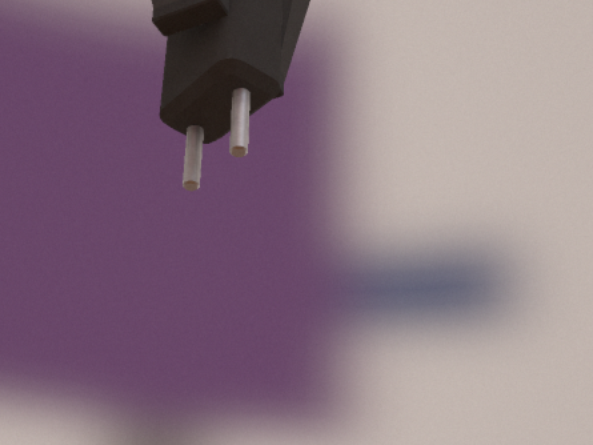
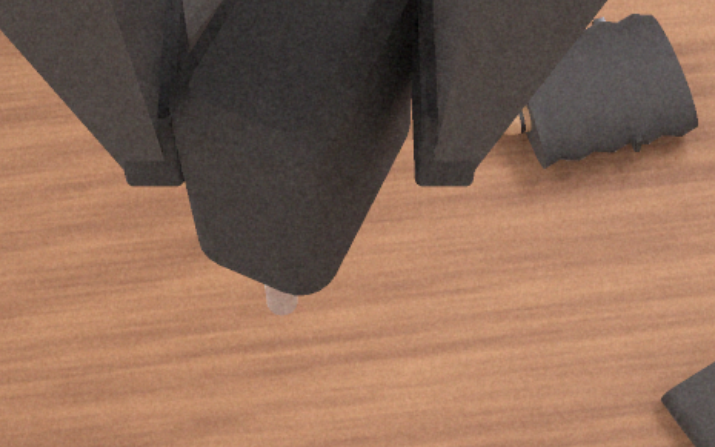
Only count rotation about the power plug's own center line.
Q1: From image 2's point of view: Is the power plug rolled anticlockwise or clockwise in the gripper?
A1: Clockwise
